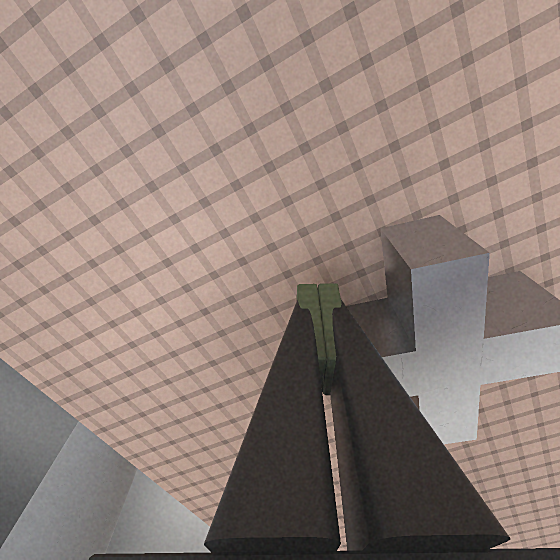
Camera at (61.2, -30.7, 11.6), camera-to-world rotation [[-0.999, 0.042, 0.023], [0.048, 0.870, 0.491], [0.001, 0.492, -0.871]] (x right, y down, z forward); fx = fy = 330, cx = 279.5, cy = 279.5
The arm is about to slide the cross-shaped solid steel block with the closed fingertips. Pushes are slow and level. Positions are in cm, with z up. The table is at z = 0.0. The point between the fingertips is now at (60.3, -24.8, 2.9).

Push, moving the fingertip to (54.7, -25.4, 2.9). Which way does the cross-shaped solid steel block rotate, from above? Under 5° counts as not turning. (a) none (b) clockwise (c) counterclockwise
b

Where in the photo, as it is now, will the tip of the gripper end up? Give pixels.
(499, 279)

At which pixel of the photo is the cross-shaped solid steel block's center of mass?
(430, 337)

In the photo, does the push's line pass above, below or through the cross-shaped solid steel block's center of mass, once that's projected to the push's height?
Above it

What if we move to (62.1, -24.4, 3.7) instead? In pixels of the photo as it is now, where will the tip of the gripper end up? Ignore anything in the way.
(260, 330)

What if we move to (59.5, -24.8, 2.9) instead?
(341, 302)
